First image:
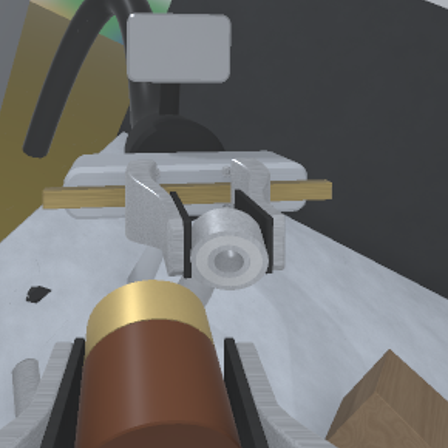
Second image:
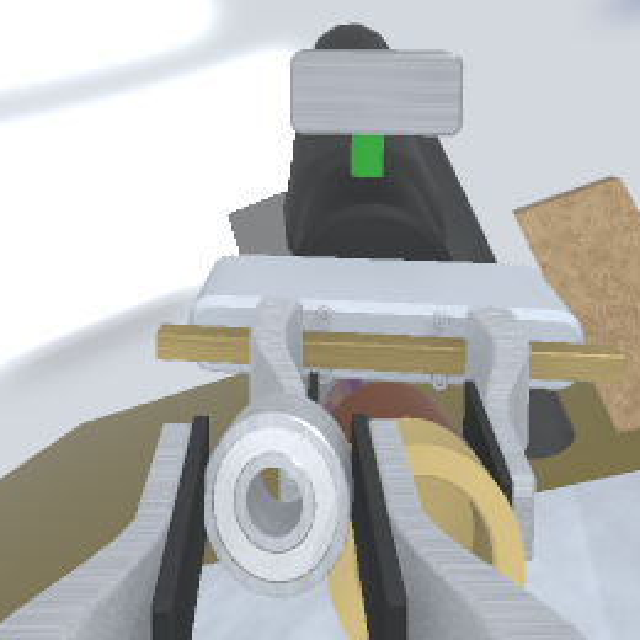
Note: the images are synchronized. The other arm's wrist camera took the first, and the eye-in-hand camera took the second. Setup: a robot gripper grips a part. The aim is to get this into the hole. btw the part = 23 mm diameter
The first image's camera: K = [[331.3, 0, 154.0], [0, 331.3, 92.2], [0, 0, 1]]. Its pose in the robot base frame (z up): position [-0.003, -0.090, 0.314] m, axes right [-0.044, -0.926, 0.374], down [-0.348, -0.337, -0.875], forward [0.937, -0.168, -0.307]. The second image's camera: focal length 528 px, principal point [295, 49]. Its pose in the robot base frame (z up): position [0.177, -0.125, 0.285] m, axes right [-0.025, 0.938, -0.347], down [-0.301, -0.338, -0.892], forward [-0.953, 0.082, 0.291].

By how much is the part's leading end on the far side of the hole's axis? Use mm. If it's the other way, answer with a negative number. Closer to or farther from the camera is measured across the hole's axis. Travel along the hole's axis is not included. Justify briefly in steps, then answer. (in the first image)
The first image: leading end at [228, 261], hole at [147, 327]
The second image: leading end at [285, 470], hole at [425, 559]
Let g be the gap along the axis, d the offset away from the first image's camera, and s the offset to the right in the first image
s ≈ 27.3 mm
In the first image it looks 13.2 mm out along the axis: 0.8 g - 0.6 d + 0.09 s = 13.2
In the second image it looks -17.4 mm out along the axis: 0.53 g + 0.7 d - 0.49 s = -17.4
Solving: g = 5.8 mm, d = -10.2 mm
Answer: -10.2
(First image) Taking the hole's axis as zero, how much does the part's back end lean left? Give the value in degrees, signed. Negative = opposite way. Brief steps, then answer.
Leading end at [228, 261]
10 mm back along its center line: [225, 236]
If it were straight, that would be at [219, 237]
The difference has a component of 5.8 px right
At about 3.06 px/mm, that's 5.8 / 3.06 = 1.9 mm
Its back end leans asin(1.9 / 10) = 11° that way, so its leading end points left
Answer: -11
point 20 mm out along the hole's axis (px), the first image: [143, 271]
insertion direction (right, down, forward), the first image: [0.10, 0.30, -0.95]
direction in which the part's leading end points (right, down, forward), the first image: [-0.09, 0.34, -0.94]
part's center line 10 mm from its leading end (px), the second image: [274, 501]
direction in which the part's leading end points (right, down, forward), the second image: [0.16, 0.30, 0.94]
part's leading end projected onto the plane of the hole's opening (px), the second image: [285, 453]
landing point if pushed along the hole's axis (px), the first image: [235, 278]
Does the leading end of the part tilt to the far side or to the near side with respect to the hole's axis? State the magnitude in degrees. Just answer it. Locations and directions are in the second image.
5° to the far side
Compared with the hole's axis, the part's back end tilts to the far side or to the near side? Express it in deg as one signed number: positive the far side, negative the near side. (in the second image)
-5
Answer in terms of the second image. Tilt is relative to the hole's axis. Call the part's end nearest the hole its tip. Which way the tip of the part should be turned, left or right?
It should be turned to the left.
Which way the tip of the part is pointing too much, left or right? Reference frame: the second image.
It points too much to the right.
